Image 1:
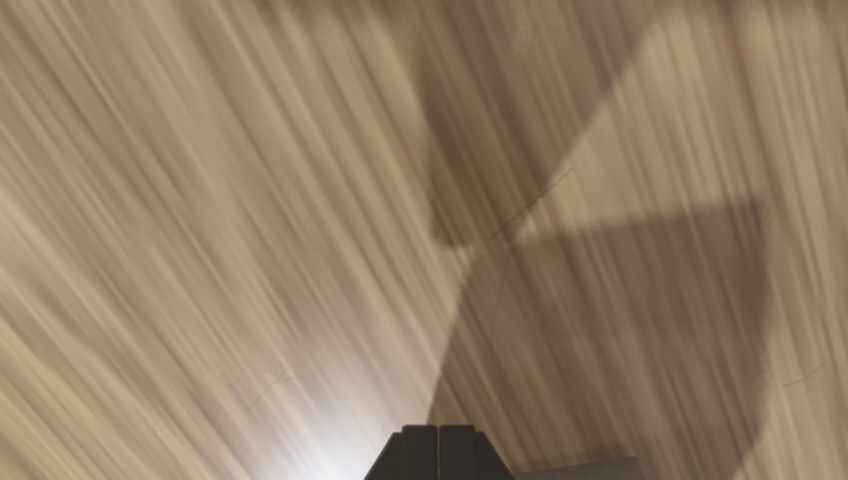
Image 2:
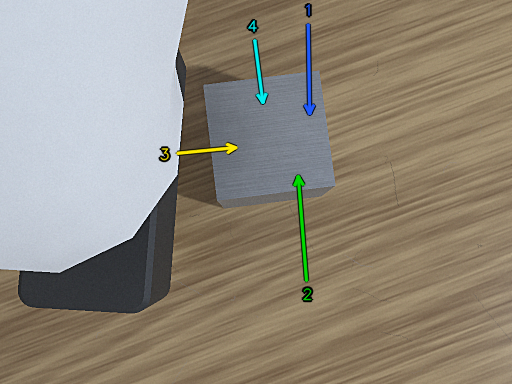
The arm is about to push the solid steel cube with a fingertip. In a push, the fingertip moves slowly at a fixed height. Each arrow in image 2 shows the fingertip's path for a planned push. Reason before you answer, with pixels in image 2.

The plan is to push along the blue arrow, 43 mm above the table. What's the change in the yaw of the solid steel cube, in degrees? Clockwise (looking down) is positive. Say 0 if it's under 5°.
Center of mass: (267, 145)
Path: (308, 24) to (309, 113)
Looking along the push, its line passes 21 mm left of the center of mass.
Pushing on the left turns it clockwise.
Answer: 29
